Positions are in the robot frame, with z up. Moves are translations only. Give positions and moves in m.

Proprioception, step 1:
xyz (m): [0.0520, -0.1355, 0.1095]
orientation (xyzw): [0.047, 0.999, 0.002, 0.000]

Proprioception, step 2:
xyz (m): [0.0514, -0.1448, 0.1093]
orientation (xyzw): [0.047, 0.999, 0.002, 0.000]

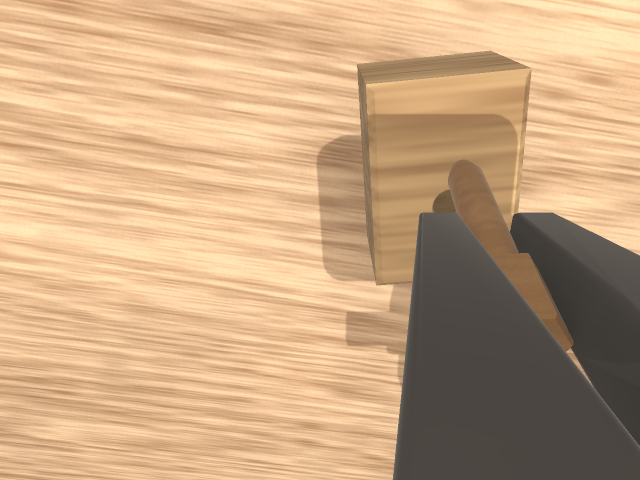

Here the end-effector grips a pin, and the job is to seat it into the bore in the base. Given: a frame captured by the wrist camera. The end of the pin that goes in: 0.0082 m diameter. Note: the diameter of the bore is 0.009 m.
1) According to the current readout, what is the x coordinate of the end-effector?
0.0514 m

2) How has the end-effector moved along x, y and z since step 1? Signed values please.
[-0.0006, -0.0093, -0.0002]
